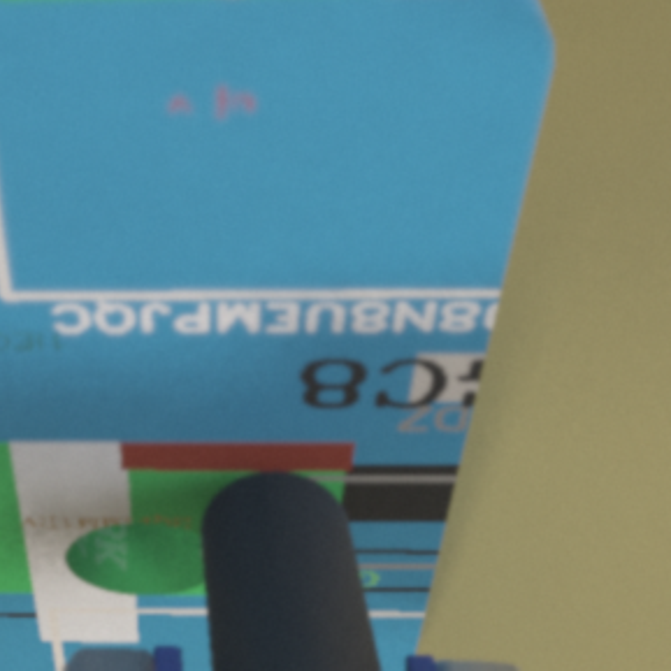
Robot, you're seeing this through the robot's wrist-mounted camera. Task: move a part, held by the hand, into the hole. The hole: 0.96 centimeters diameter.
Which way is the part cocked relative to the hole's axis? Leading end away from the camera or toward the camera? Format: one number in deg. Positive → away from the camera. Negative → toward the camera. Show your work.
If it were straight, the part would be seen about 65° from end-on
It's seen about 43° from end-on
Its tail end leans 65 - 43 = 22° toward the camera, so its leading end points away from the camera
Answer: +22
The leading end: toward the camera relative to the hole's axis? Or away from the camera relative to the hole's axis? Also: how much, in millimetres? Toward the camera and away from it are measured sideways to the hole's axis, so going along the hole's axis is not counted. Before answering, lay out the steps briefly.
Leading end at (274, 533), hole at (142, 560)
Gap along the axis ≈ 1.7 mm
Pushed straight in, it lands at (271, 502)
Its miss has a component of 56.9 px toward the camera
Scale that way ≈ 8.09 px/mm
Offset = 56.9 / 8.09 = 7.0 mm
Answer: toward, 7.0 mm
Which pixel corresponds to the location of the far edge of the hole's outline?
(146, 596)
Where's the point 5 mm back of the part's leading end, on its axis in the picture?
(285, 605)
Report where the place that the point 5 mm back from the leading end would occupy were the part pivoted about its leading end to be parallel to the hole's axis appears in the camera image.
(284, 627)
